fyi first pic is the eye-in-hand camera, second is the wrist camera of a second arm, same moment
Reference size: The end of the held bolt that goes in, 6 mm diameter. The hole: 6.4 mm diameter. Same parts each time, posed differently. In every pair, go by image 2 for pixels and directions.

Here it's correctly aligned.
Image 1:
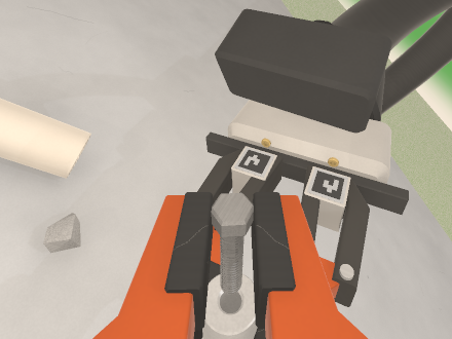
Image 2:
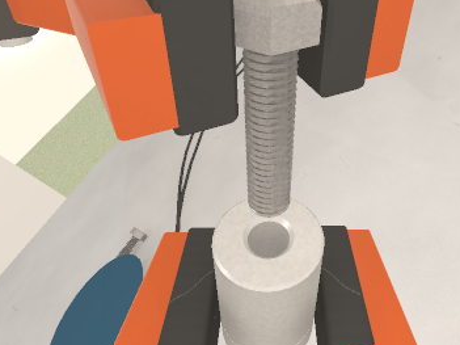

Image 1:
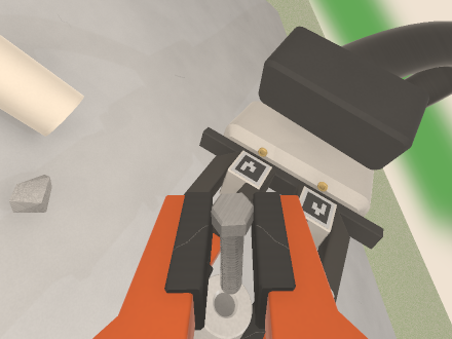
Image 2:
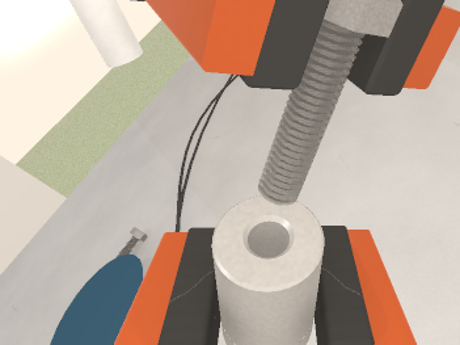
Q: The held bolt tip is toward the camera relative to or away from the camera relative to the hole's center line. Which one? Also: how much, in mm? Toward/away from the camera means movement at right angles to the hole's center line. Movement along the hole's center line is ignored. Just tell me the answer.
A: Away, 0.5 mm
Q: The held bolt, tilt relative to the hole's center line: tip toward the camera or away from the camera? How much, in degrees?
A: Toward, 7.6°
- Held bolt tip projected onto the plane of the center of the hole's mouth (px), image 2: (276, 233)

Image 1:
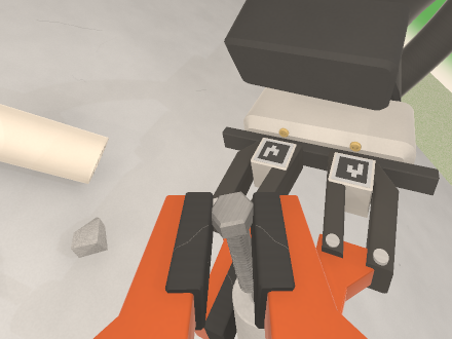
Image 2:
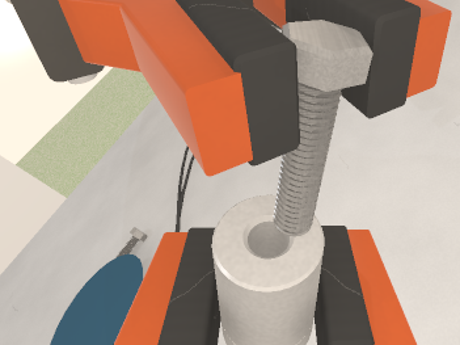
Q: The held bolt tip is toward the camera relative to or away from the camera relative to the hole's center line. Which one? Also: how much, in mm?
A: Away, 0.6 mm
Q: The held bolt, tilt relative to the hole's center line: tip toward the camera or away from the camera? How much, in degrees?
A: Toward, 2.7°
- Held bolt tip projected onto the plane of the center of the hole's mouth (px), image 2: (291, 232)

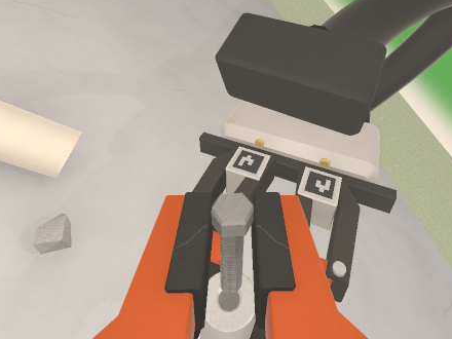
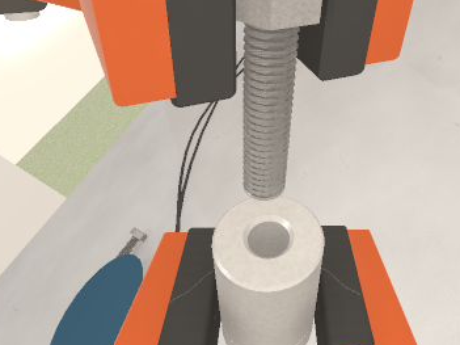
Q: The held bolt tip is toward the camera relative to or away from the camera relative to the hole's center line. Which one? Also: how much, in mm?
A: Away, 1.3 mm
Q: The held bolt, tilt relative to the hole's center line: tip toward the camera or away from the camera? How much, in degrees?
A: Toward, 0.5°
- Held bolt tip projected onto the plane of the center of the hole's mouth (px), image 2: (264, 228)
